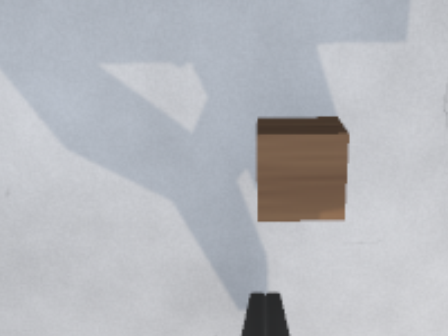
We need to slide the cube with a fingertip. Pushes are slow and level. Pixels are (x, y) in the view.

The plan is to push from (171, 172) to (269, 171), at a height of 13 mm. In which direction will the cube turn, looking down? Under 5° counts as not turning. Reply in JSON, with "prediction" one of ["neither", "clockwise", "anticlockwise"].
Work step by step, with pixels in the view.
In the view, it goes mostly right.
The center of mass is at (299, 167).
The push's line passes through the center of mass.
Pushing right, through the center of mass, slides it with almost no turn.
Answer: {"prediction": "neither"}
